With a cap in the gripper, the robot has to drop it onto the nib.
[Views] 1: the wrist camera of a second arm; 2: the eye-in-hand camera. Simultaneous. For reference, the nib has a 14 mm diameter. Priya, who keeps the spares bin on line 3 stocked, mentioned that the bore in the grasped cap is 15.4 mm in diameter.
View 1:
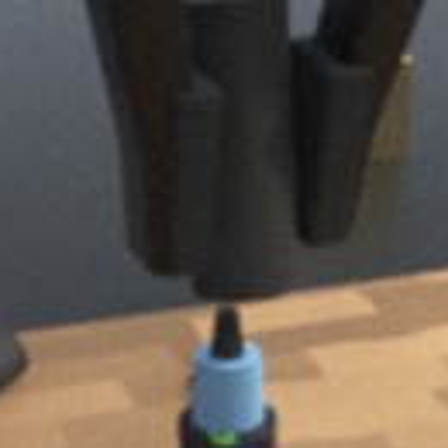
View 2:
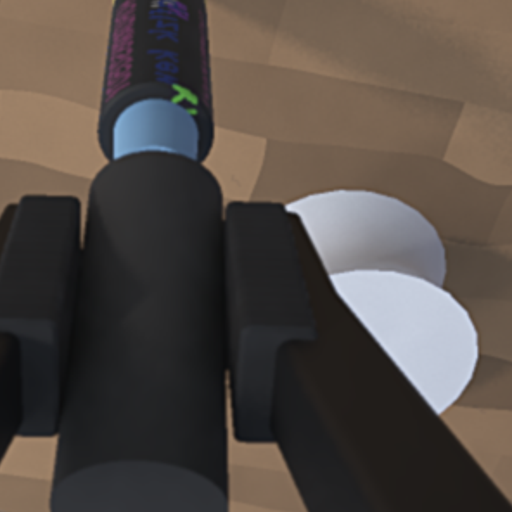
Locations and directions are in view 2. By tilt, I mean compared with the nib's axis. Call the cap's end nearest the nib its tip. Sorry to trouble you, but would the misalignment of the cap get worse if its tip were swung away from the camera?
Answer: No
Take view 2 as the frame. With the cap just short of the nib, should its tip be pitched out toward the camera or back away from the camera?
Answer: Back away from the camera
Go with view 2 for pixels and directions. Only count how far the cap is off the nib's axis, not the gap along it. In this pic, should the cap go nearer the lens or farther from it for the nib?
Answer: Farther
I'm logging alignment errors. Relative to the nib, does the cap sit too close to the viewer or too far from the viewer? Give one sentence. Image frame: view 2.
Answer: It sits too close to the viewer.
